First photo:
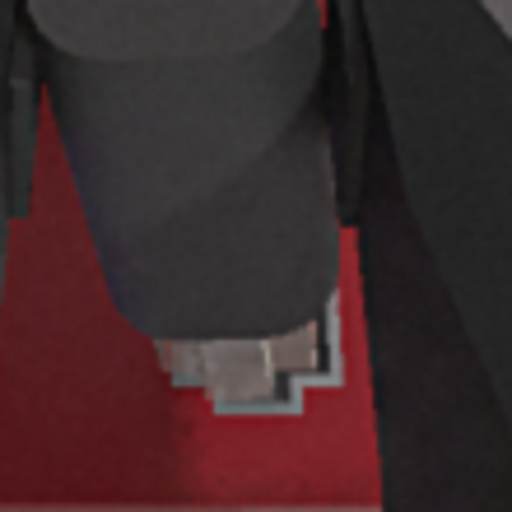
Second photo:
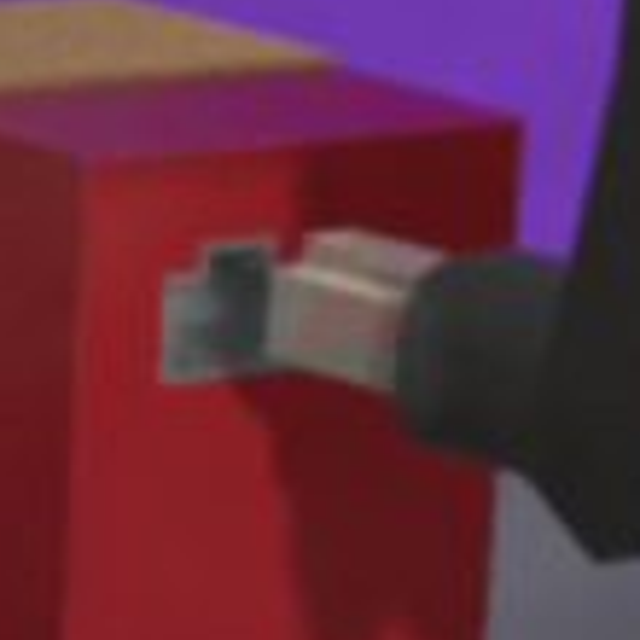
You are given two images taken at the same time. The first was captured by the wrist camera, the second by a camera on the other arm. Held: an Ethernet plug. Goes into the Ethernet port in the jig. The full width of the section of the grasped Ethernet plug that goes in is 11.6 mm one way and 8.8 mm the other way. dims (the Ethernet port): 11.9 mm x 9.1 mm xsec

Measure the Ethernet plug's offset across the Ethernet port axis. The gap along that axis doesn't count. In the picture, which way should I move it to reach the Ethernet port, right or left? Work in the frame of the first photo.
right
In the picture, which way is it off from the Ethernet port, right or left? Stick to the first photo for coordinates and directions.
left
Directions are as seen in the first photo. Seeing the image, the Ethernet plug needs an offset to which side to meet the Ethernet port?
The right
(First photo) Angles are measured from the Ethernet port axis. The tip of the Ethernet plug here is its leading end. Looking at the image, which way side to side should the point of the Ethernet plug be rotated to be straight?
Left
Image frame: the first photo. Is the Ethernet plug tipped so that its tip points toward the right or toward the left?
Its tip points toward the right.
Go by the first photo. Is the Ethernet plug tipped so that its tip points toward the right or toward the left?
Its tip points toward the right.
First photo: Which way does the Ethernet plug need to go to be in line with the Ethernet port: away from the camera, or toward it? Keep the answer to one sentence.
It needs to go away from the camera.
